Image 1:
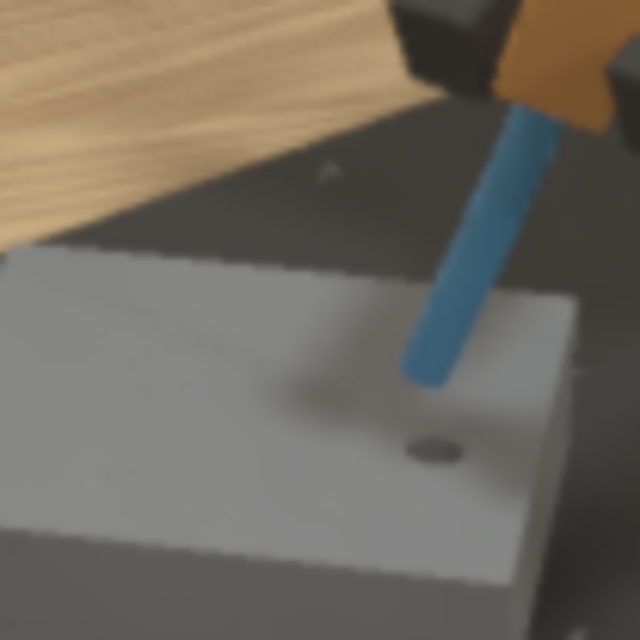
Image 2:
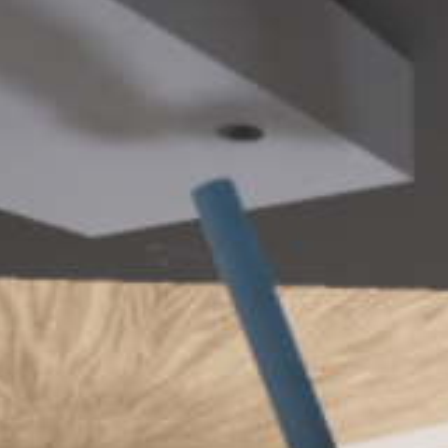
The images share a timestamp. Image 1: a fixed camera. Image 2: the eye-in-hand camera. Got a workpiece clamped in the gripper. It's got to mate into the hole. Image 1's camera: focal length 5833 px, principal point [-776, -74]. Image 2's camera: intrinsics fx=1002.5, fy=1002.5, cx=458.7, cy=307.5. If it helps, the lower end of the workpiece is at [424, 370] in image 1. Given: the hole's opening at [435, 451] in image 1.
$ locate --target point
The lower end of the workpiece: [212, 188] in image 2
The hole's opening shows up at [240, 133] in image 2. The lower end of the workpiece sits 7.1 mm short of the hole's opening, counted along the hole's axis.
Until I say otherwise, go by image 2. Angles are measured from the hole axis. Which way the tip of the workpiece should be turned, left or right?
It should be turned to the right.
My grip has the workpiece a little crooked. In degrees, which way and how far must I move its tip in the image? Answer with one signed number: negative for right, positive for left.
-21°
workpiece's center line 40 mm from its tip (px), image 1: [568, 54]
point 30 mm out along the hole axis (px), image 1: [449, 164]
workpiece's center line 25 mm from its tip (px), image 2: [292, 395]
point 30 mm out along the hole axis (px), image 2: [234, 393]
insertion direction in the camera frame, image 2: [-0.02, -0.98, 0.20]
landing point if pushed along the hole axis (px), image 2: [213, 128]
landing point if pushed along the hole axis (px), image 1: [421, 437]
